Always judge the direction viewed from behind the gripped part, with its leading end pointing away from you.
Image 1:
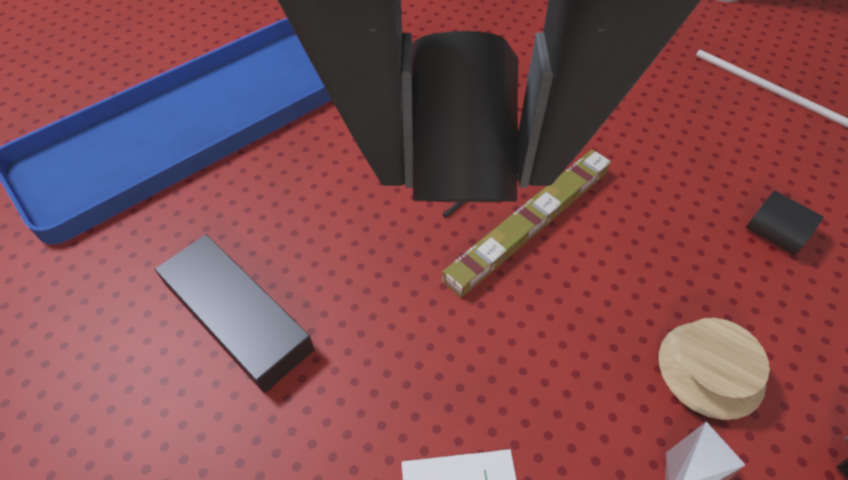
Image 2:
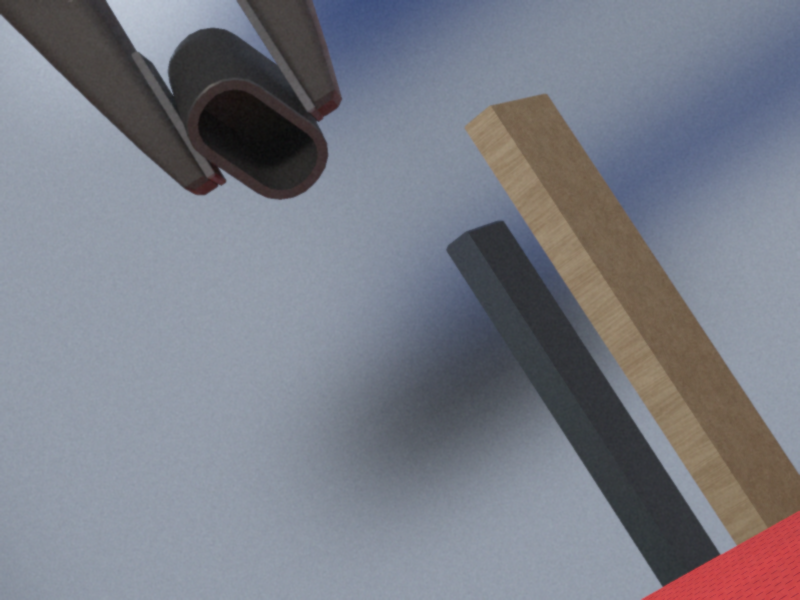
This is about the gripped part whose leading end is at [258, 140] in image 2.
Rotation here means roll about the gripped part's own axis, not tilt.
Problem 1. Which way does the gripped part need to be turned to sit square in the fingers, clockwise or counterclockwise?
Counterclockwise
